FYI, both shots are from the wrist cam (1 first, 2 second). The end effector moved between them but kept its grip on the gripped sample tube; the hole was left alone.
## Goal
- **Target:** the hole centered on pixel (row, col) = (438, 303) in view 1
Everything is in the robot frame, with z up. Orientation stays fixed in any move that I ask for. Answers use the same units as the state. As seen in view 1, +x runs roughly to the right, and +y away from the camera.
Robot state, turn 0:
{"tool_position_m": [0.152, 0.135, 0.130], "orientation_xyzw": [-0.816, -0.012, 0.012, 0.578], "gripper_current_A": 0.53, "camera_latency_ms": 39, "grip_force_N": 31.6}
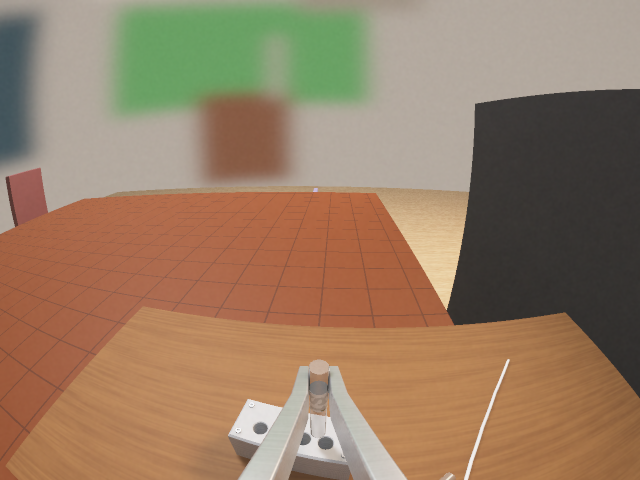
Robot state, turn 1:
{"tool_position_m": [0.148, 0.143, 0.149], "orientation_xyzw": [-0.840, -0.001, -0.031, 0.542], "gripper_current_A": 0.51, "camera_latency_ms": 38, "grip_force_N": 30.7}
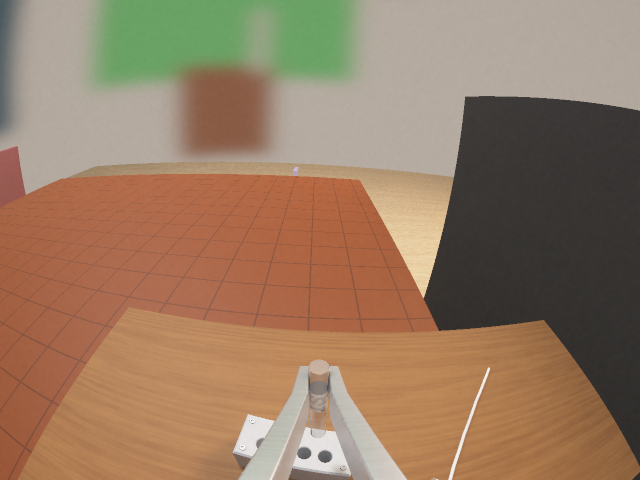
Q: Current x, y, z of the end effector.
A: [0.148, 0.143, 0.149]

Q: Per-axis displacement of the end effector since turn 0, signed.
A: [-0.004, 0.008, 0.019]
